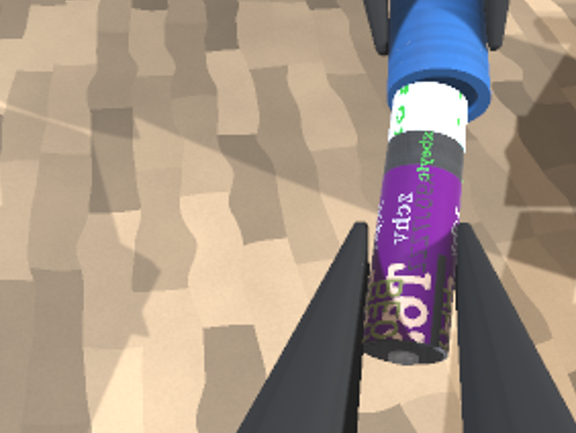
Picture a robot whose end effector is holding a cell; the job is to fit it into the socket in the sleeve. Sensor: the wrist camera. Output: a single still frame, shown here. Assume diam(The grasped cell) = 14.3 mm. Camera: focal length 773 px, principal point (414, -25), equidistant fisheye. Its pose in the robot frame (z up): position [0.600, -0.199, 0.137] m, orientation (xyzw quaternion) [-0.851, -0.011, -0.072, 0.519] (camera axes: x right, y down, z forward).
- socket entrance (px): (439, 99)
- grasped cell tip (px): (430, 102)
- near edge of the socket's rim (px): (438, 76)
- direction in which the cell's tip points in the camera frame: [0.10, -0.72, 0.69]
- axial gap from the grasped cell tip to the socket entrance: 3.0 mm
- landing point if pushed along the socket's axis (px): (430, 89)

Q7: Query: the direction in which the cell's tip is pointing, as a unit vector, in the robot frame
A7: [0.10, 0.93, 0.34]

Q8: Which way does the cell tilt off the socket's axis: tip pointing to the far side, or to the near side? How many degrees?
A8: near side, 1 degree

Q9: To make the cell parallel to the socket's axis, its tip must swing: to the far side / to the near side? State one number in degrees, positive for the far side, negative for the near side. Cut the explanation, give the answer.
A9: +1

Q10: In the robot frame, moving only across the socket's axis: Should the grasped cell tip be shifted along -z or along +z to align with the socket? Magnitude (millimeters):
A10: -z, 3.0 mm

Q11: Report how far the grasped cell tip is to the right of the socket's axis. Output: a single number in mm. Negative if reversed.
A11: -1.7

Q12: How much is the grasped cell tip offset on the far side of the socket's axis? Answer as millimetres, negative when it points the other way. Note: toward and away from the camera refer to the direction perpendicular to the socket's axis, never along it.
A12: -3.5

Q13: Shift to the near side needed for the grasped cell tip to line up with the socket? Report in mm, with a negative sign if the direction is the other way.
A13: -3.5

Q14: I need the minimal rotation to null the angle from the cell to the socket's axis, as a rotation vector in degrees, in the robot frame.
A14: [-2, -2, 5]

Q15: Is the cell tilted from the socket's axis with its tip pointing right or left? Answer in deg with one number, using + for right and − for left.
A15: +5

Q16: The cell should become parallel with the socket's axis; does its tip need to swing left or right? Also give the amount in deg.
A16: left, 5 degrees
